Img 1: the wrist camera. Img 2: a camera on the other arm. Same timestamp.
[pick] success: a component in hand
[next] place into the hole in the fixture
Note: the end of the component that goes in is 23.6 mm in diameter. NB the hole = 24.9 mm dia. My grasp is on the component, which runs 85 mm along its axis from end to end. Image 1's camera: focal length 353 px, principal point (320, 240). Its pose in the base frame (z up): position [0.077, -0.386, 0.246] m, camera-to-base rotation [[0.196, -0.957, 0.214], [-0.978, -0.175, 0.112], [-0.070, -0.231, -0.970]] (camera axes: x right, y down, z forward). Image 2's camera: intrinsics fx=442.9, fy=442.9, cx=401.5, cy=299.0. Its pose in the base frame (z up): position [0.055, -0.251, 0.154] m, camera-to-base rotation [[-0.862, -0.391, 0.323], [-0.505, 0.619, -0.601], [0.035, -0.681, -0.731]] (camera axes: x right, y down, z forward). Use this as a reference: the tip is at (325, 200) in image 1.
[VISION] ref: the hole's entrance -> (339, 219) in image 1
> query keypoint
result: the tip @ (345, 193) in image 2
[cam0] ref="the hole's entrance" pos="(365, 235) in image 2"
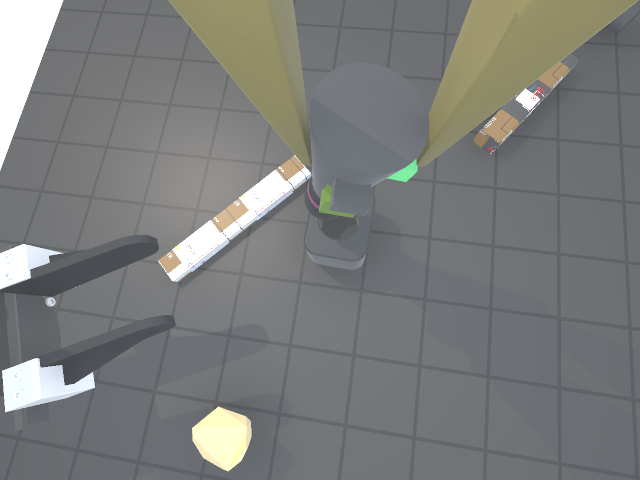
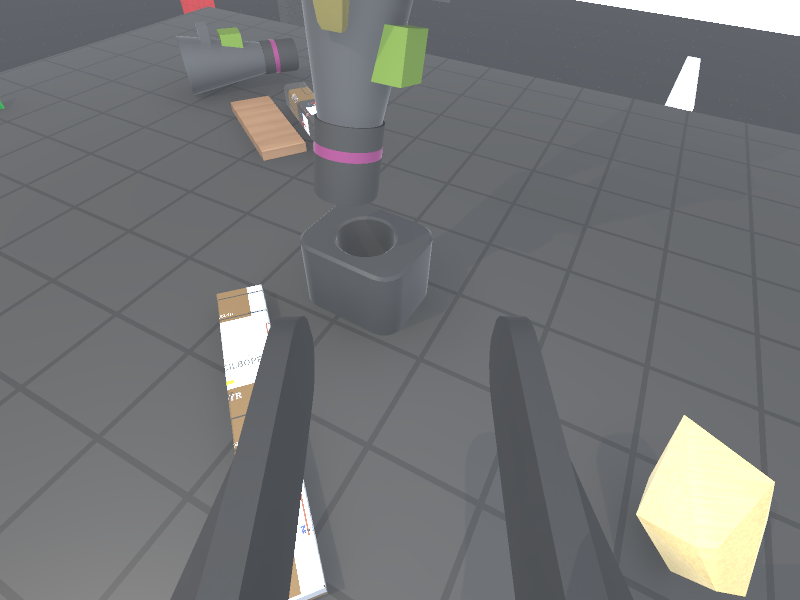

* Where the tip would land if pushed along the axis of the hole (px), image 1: (327, 213)
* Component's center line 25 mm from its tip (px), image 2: (349, 122)

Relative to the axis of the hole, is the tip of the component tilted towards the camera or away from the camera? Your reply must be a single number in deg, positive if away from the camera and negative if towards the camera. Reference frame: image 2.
-11.9

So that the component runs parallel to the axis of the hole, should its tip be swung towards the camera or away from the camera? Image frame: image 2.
Away

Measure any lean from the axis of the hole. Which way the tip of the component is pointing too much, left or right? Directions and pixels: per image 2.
It points too much to the left.

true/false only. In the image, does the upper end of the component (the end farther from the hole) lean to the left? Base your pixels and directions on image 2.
false
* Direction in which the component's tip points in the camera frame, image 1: [-0.16, 0.21, 0.96]
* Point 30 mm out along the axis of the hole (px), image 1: (338, 203)

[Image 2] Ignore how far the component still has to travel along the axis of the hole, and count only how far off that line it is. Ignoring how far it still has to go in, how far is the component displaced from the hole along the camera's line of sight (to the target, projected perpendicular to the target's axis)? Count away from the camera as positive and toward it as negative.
-4.9 mm
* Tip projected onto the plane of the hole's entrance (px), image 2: (349, 243)
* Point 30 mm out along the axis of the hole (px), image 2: (363, 171)
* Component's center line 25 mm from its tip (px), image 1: (334, 183)
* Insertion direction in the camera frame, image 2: [-0.03, 0.68, 0.73]

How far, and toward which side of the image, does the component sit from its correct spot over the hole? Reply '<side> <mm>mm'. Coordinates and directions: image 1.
left 6.9mm
